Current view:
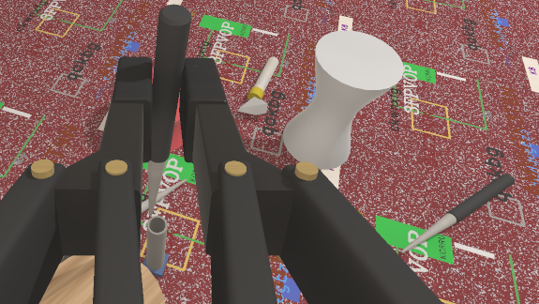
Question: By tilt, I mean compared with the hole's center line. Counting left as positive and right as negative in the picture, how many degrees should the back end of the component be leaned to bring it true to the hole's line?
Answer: 3°
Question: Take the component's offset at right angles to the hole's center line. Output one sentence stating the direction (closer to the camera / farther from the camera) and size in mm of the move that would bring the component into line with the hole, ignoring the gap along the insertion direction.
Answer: Move it 10.9 mm farther from the camera.
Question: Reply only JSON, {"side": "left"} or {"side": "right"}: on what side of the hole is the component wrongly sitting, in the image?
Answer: {"side": "left"}
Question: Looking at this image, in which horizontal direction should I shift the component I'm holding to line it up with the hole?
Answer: To the right.
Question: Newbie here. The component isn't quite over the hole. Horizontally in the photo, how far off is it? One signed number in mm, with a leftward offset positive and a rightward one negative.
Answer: +3.9 mm
